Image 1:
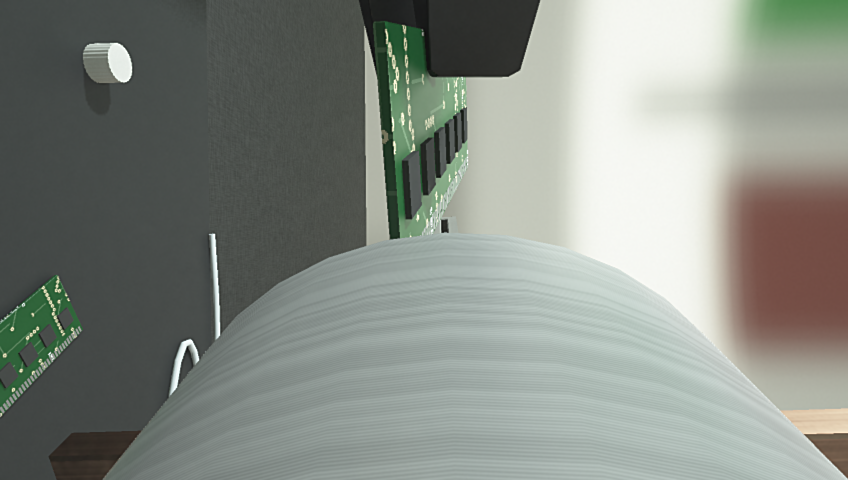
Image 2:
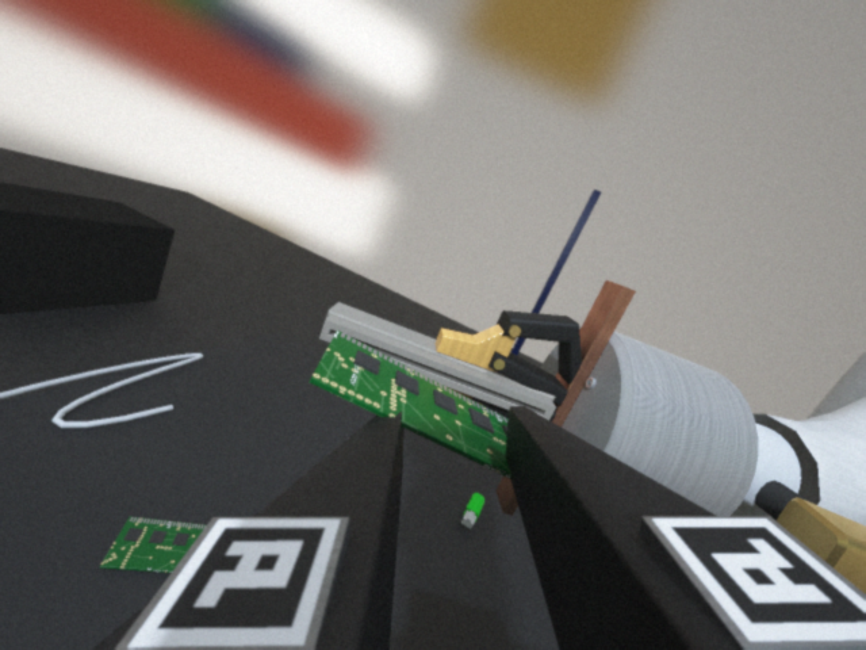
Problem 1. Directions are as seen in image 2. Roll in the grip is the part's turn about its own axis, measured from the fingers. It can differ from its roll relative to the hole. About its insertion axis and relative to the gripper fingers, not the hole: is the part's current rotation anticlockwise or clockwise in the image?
clockwise
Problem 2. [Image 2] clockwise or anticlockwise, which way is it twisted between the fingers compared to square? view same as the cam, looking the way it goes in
clockwise
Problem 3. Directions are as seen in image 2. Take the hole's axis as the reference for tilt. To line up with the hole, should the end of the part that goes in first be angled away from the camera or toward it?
away
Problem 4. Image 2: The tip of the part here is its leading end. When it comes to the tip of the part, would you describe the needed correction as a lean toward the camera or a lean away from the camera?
Away
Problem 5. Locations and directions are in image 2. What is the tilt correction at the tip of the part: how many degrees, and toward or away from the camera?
2° away from the camera
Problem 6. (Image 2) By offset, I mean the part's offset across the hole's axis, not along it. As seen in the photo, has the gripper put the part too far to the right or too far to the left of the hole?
It has put it too far to the right.
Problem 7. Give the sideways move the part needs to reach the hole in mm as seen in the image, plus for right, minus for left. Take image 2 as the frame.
-4 mm
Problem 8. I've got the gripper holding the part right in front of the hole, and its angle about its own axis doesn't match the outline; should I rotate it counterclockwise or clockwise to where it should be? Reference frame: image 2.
Rotate it 9° counterclockwise.
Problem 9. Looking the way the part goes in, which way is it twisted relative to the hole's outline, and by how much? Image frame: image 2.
Clockwise, 9°
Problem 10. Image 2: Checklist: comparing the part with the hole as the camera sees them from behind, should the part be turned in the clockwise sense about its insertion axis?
No
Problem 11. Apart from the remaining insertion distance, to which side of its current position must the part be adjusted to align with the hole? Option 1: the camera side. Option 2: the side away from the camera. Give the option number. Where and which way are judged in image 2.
1
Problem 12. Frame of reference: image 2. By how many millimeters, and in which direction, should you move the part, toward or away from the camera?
2 mm toward the camera
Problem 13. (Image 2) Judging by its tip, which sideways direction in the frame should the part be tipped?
Right
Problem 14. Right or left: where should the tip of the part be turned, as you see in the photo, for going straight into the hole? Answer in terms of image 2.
right
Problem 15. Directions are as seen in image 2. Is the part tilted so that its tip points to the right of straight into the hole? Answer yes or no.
no
